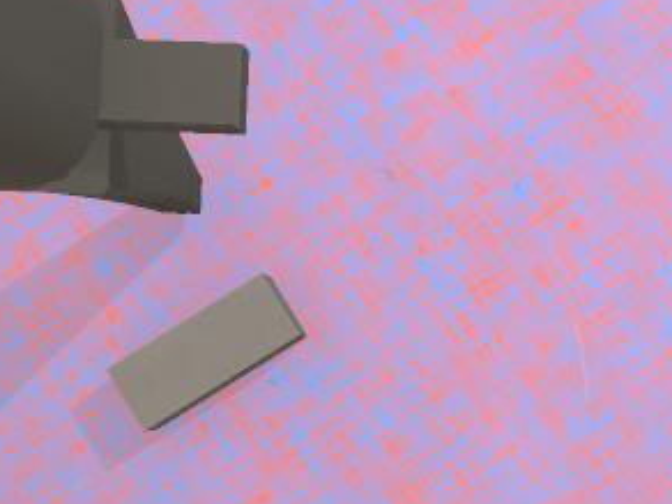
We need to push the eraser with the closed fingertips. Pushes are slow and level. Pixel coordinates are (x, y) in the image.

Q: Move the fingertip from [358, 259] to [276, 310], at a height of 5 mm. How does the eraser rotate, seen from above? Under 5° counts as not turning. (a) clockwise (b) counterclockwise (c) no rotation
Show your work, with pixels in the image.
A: In the image, it goes mostly left.
The center of mass is at [208, 352].
The push's line passes through the center of mass.
Pushing left, through the center of mass, slides it with almost no turn.
Answer: c
